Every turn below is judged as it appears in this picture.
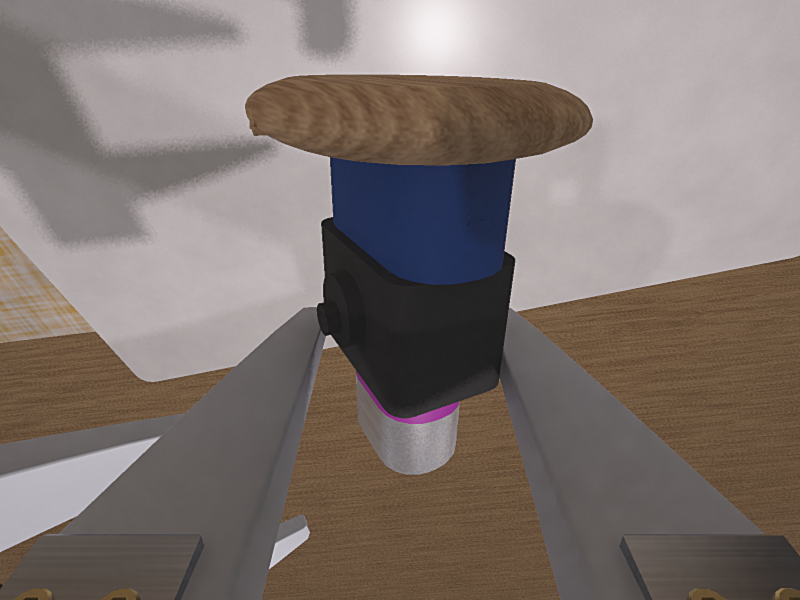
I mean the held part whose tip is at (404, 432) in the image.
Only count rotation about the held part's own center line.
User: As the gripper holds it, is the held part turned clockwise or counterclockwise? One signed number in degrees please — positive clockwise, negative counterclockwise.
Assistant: -27.5
